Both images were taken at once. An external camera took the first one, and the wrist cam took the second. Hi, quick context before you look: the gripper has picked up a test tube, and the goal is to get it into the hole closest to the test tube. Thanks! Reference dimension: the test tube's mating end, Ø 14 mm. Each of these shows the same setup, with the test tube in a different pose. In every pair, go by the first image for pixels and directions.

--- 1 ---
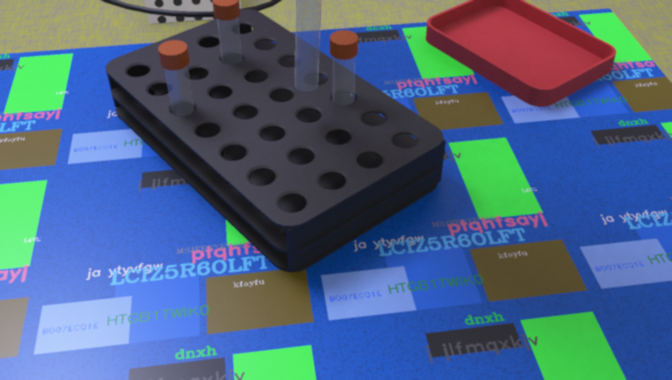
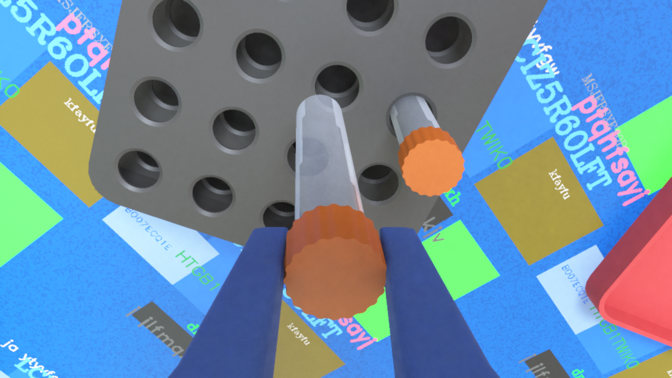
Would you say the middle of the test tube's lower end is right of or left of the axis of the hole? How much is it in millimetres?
left, 1 mm
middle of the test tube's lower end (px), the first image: (306, 86)
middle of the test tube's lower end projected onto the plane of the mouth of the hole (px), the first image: (307, 119)
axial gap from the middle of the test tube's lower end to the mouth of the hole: 25 mm

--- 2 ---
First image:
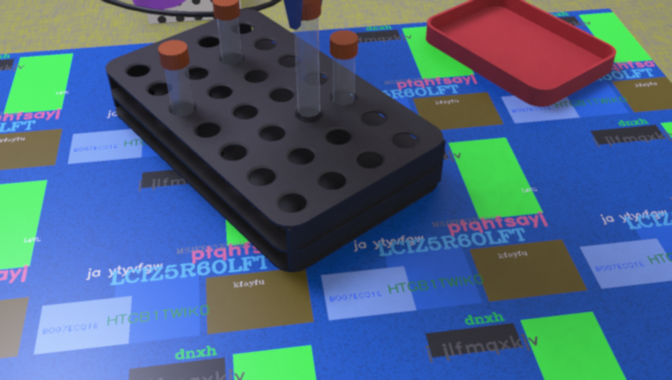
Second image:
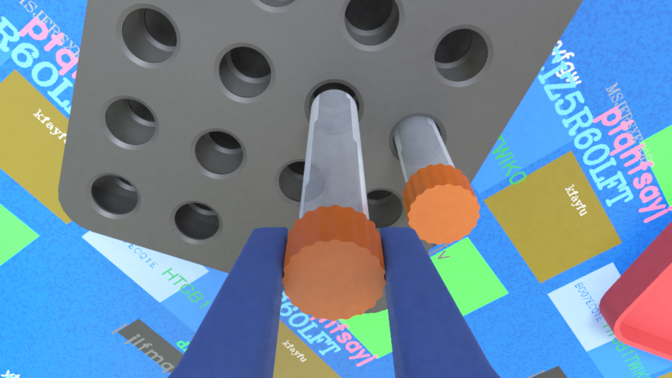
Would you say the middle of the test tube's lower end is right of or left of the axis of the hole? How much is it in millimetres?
0 mm
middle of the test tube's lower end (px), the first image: (308, 111)
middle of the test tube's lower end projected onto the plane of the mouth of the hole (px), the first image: (309, 114)
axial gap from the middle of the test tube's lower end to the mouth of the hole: 2 mm

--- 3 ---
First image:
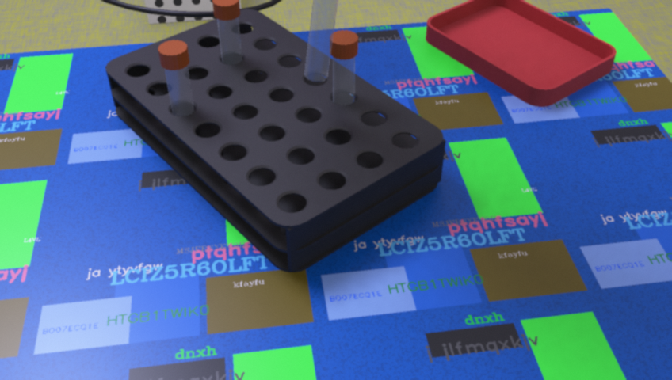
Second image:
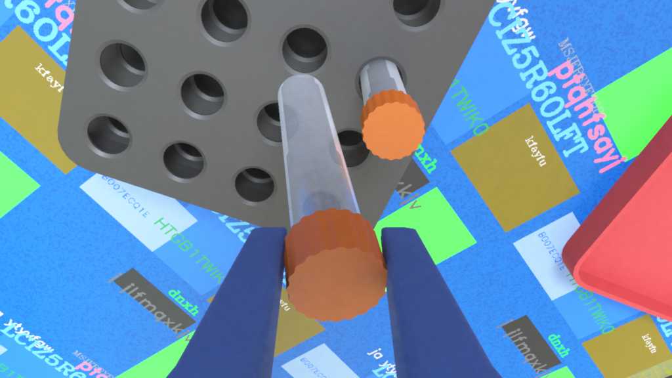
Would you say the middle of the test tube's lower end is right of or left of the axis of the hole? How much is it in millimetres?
right, 5 mm
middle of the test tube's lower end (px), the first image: (315, 76)
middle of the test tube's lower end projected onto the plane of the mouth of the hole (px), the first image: (316, 116)
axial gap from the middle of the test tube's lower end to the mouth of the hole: 30 mm

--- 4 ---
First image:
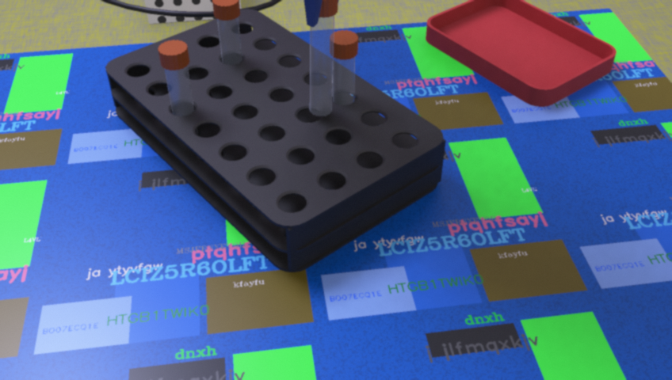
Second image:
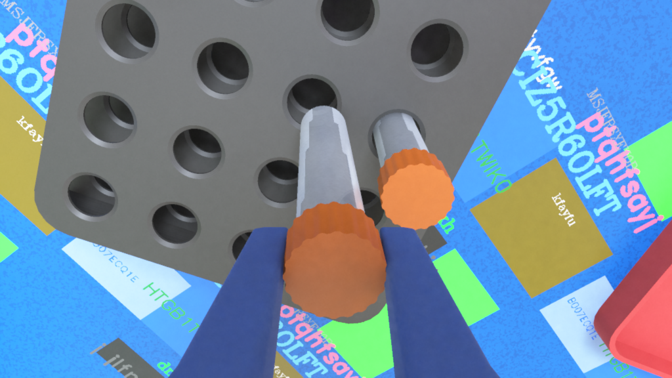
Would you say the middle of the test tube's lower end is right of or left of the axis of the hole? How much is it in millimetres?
right, 7 mm
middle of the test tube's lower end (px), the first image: (320, 110)
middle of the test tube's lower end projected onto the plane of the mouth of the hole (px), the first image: (320, 114)
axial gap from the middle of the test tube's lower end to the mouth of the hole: 2 mm

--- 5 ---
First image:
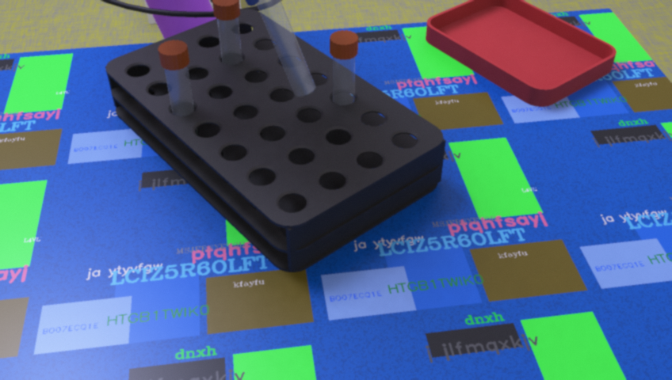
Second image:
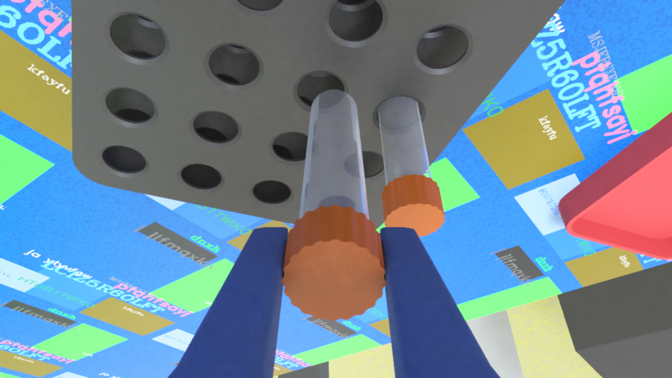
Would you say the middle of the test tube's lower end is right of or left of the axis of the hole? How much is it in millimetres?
left, 2 mm
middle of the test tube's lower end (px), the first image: (305, 91)
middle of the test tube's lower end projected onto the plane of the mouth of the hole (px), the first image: (306, 108)
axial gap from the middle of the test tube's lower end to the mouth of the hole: 13 mm

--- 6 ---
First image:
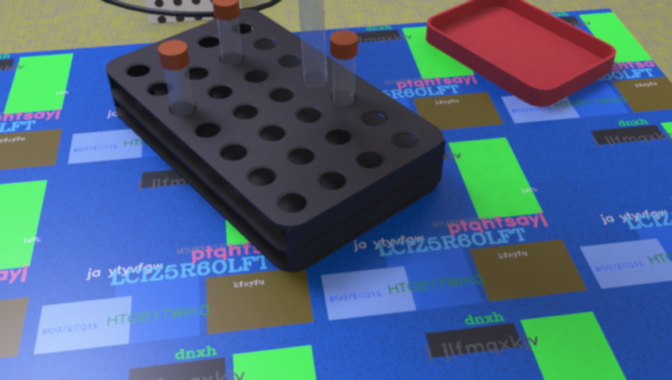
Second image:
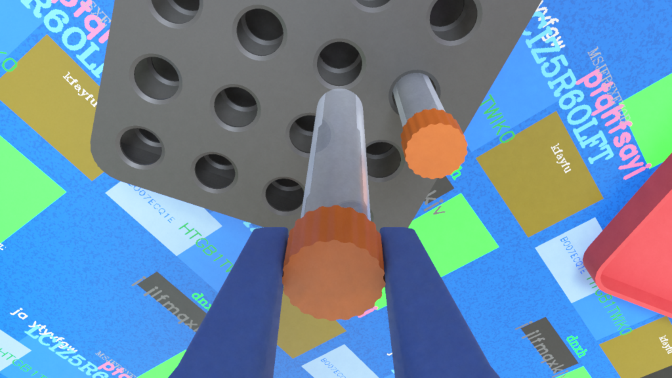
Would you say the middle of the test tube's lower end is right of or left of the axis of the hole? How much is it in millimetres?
right, 5 mm
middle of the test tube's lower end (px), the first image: (315, 81)
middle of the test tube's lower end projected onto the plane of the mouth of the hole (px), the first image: (316, 116)
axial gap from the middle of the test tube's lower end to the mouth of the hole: 27 mm
